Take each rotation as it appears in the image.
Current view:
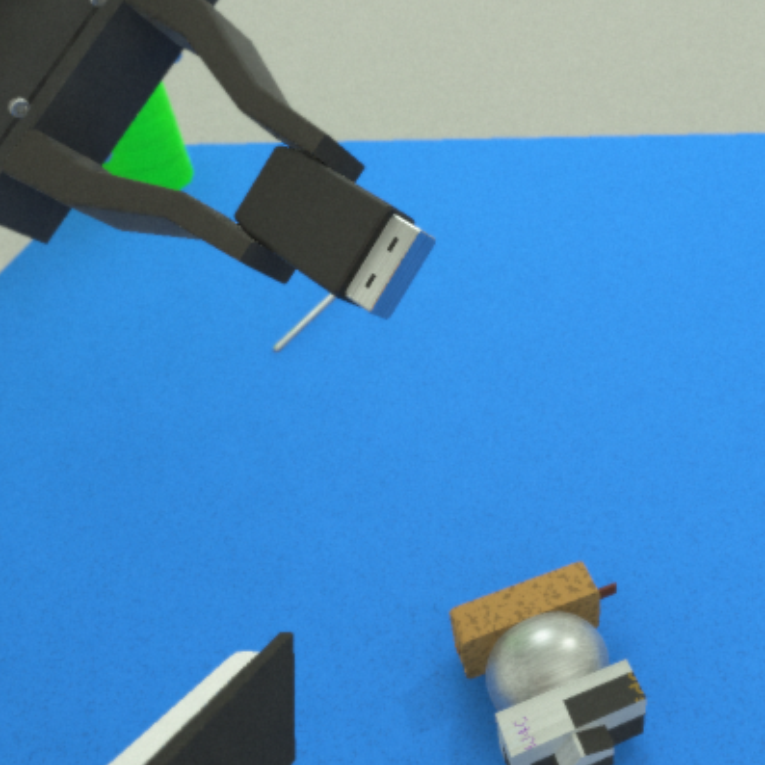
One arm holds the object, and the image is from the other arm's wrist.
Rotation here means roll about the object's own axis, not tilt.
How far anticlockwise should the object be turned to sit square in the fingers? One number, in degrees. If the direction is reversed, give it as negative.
-4
